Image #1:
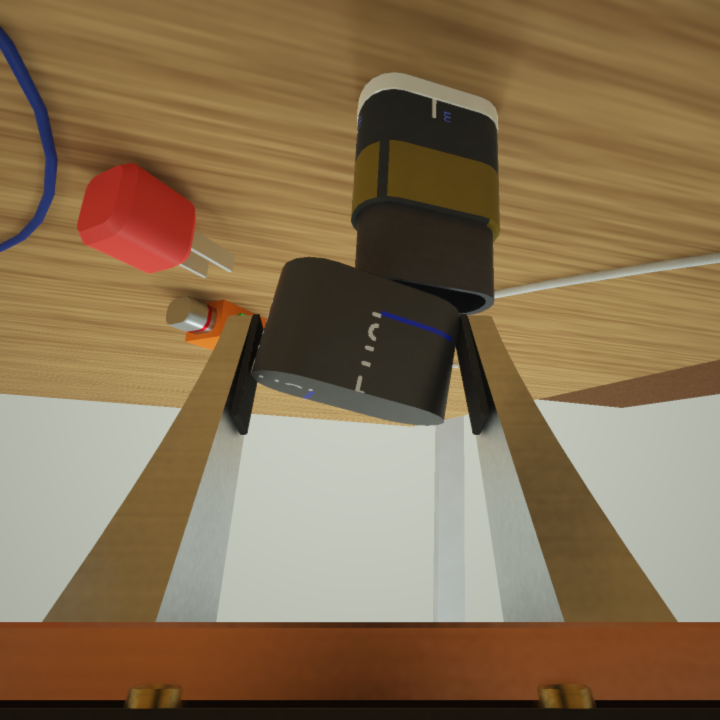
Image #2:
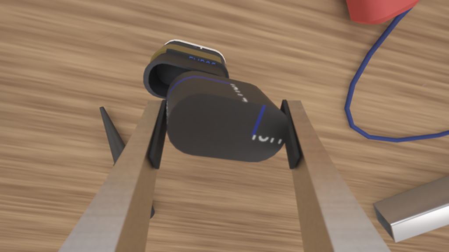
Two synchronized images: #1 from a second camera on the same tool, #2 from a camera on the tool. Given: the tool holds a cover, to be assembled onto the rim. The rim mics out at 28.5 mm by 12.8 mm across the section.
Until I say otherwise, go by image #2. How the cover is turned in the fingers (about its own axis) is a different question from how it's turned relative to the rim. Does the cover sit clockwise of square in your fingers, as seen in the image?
Yes
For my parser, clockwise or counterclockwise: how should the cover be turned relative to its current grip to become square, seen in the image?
counterclockwise
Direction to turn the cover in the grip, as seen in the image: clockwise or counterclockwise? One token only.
counterclockwise
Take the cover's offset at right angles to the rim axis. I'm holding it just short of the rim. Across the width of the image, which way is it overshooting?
To the right.
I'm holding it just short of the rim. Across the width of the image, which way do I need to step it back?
To the left.
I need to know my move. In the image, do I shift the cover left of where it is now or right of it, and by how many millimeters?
Left of it, 11.0 mm
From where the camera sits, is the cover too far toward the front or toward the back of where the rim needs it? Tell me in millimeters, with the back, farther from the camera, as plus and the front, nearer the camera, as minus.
+4.0 mm
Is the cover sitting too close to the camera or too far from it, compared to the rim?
Too far
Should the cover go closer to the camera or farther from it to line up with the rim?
Closer
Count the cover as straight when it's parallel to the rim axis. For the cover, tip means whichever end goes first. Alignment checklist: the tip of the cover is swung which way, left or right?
left
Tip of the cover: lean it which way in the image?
Right
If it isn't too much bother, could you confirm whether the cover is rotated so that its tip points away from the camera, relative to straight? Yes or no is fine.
No
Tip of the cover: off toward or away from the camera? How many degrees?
Toward, 2°
